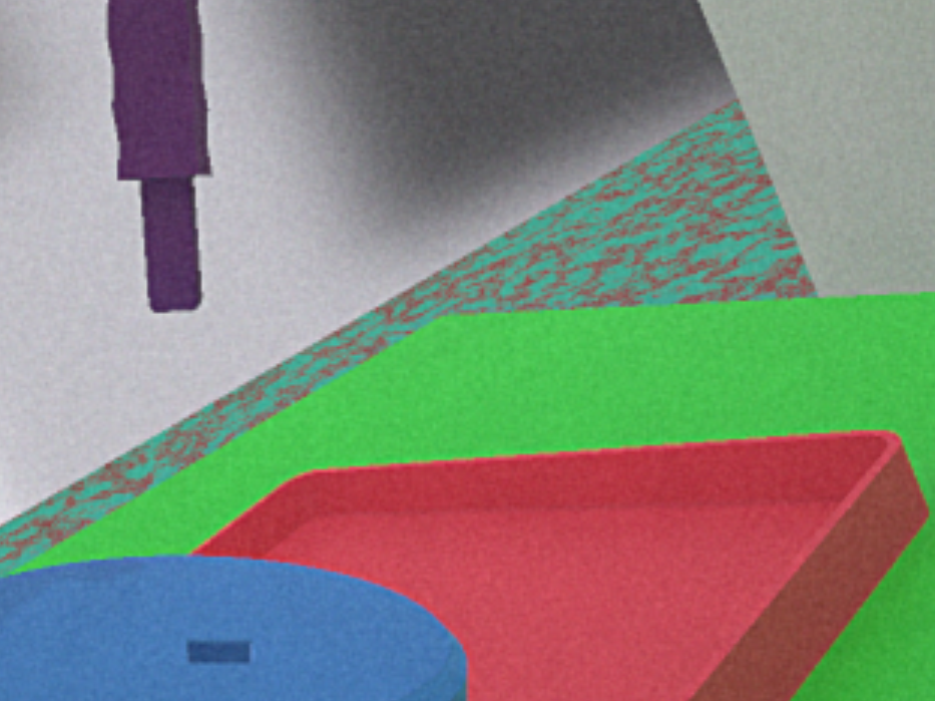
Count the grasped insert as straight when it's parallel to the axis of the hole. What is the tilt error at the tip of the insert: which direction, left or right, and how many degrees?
Right, 4°
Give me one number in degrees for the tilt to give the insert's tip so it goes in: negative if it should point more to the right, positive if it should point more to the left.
+4°
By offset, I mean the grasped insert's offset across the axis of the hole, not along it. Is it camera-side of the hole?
No.
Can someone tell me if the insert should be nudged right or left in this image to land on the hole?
It should be nudged right.
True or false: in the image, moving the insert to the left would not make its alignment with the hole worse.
False
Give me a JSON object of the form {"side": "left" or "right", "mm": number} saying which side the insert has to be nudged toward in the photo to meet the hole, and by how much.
{"side": "right", "mm": 4}
